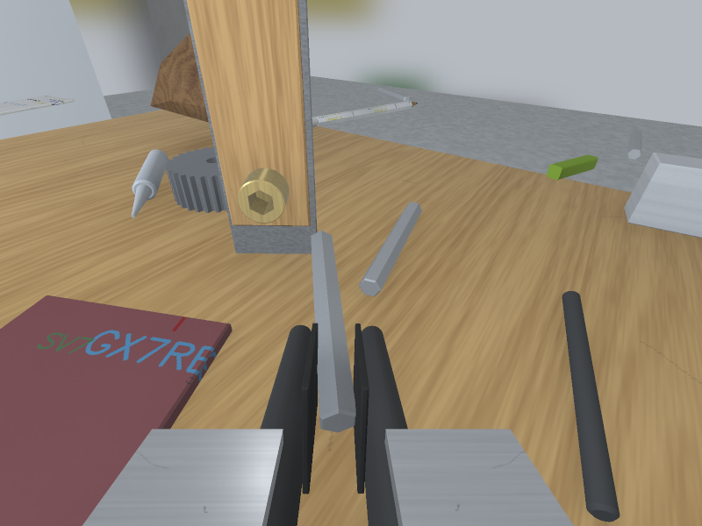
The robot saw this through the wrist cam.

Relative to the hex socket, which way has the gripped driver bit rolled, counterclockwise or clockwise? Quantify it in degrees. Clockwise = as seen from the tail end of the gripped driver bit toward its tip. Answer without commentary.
Clockwise, 1°
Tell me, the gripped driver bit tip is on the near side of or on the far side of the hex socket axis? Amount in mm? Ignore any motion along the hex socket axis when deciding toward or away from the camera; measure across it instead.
Far side, 6 mm
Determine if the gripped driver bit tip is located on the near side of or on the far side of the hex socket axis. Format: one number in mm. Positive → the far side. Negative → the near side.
6
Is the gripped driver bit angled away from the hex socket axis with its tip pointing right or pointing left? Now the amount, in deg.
Left, 6°
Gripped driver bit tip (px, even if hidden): (321,239)
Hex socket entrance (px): (261,202)
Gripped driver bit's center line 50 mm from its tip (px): (333,368)
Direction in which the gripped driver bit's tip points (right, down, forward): [-0.12, -0.59, 0.80]
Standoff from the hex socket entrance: 2 mm
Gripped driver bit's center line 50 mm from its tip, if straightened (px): (307,366)
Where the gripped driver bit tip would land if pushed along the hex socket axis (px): (321,236)
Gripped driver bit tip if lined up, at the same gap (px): (259,205)
